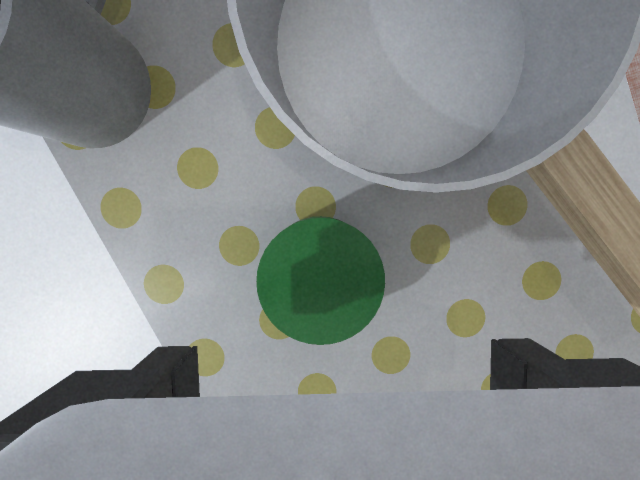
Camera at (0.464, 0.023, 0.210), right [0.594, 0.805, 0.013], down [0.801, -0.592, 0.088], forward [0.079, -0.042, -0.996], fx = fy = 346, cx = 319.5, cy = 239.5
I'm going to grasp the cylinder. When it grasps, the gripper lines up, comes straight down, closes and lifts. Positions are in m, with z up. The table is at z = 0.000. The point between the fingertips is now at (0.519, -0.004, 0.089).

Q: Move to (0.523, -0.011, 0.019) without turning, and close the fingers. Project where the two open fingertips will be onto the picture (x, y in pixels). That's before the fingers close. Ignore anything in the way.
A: (235, 330) and (422, 326)

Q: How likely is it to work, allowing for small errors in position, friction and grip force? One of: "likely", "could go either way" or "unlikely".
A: unlikely

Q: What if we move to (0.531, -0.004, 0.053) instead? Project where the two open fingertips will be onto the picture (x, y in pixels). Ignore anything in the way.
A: (240, 360) and (466, 355)

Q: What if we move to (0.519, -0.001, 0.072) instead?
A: (219, 352) and (476, 346)
